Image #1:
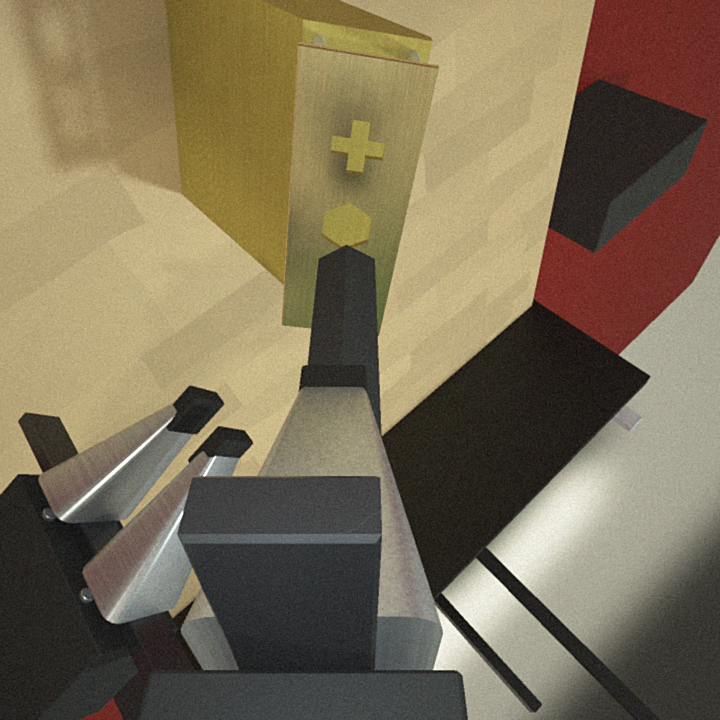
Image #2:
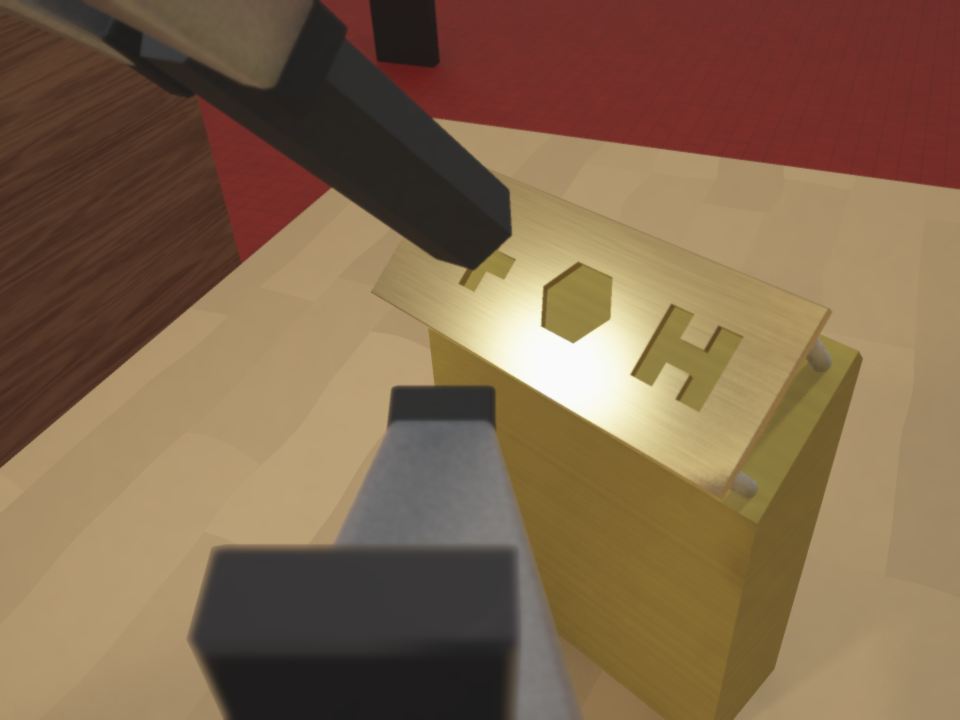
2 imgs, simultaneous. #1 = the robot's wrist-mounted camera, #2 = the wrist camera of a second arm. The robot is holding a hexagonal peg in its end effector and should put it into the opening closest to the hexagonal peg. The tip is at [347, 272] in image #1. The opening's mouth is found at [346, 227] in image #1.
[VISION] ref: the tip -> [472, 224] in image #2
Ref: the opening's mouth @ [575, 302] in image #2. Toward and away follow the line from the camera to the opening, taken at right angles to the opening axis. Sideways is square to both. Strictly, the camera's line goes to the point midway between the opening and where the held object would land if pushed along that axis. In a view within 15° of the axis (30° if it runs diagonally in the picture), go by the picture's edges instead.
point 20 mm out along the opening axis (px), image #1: [345, 254]
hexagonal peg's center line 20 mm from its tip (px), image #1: [345, 308]
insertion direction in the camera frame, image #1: [0.00, -0.68, 0.73]
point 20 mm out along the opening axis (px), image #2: [539, 273]
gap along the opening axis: 41.9 mm
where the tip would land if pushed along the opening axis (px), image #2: [557, 292]
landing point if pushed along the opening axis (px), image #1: [348, 213]

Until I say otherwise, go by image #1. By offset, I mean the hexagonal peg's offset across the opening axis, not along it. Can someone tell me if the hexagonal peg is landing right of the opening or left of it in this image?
It's landing right of it.

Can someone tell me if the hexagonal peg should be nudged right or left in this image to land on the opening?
It should be nudged left.

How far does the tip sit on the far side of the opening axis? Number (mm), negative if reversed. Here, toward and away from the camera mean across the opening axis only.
-6.2

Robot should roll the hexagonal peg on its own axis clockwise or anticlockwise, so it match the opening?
clockwise

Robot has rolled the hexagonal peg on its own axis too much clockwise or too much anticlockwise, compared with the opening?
anticlockwise
